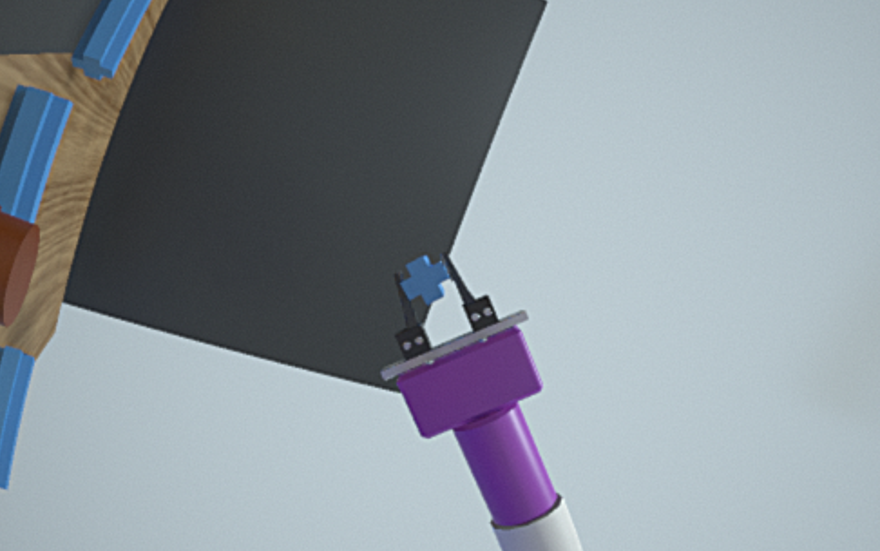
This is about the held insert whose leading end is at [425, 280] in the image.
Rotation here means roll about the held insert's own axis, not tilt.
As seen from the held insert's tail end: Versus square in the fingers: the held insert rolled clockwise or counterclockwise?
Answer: Clockwise
